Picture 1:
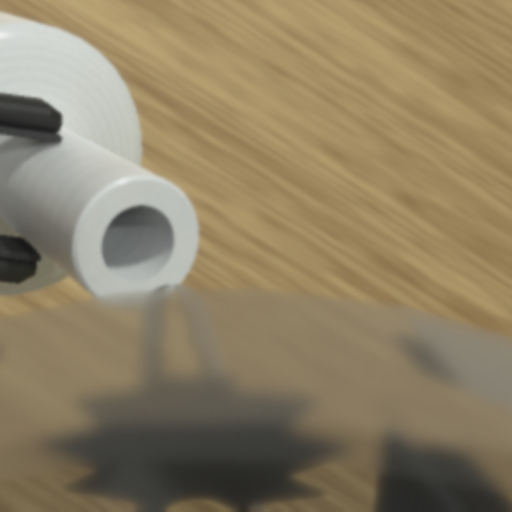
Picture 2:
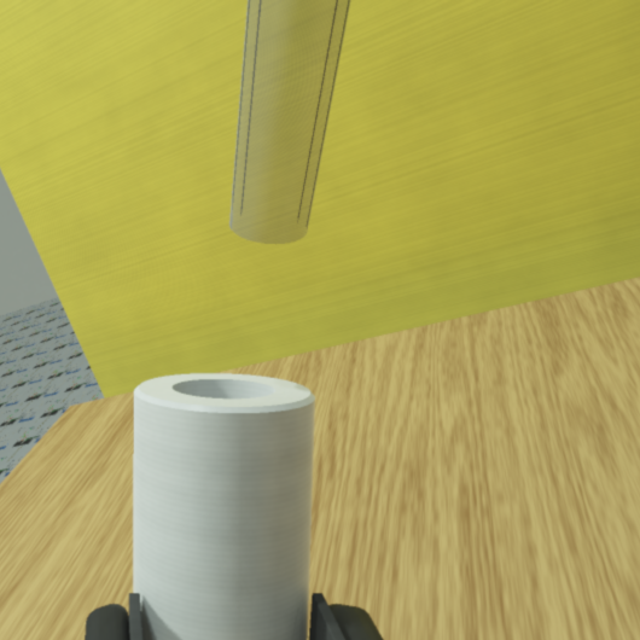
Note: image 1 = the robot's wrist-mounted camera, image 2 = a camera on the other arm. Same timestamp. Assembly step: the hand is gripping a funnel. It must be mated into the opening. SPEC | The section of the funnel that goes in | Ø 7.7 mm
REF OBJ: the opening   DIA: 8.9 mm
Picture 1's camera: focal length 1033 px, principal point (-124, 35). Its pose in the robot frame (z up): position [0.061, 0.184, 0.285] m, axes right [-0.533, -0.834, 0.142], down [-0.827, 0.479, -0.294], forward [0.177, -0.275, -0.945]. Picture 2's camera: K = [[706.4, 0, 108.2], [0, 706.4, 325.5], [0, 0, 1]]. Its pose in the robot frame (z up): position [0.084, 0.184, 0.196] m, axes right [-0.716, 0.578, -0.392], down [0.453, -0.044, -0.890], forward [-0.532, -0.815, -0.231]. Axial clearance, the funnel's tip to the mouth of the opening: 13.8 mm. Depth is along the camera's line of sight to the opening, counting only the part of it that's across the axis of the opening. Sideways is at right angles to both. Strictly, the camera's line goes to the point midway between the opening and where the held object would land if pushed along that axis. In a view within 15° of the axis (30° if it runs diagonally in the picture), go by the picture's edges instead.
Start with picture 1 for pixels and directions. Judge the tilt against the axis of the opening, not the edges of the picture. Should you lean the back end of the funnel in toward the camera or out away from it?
away

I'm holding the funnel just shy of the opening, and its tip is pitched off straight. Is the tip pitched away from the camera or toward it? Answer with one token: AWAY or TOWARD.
AWAY

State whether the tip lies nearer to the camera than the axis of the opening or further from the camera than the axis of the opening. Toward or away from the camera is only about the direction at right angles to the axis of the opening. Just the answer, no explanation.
nearer

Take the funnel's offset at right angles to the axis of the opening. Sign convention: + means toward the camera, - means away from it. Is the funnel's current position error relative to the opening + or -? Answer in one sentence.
The error is +.

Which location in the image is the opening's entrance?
(138, 243)

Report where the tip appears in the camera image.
(174, 315)

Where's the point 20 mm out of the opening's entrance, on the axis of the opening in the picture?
(240, 311)

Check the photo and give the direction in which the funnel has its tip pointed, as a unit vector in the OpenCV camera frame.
[0.24, -0.04, 0.97]

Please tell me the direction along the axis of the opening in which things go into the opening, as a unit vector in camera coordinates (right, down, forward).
[-0.23, -0.12, 0.97]

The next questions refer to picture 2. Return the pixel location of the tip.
(268, 226)

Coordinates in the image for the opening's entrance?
(222, 388)

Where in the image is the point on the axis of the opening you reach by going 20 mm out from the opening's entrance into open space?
(227, 153)

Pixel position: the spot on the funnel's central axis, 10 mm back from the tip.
(284, 102)

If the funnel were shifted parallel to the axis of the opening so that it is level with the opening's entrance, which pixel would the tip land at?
(264, 394)

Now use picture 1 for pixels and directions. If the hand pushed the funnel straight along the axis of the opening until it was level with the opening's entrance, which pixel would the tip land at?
(111, 267)

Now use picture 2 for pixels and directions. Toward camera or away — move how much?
2.1 mm away from the camera.

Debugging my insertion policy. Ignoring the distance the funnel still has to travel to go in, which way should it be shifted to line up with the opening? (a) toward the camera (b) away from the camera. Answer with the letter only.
b
